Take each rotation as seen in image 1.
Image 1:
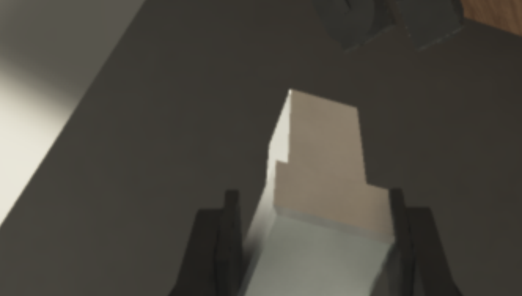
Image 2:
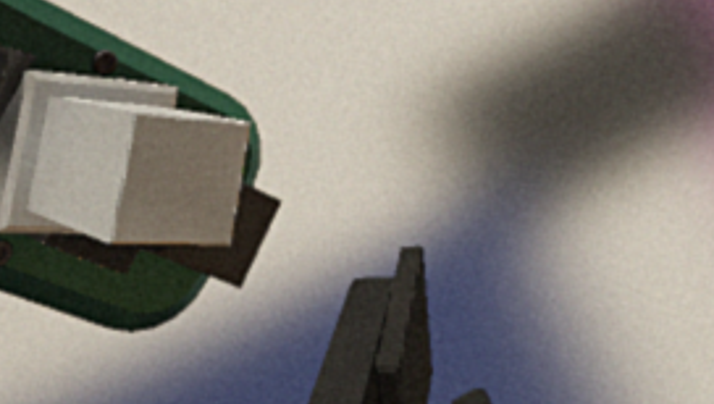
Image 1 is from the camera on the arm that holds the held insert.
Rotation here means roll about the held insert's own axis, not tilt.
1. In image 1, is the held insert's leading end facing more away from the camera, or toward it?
Away
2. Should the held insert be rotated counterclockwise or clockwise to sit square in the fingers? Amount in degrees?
Counterclockwise, 19°
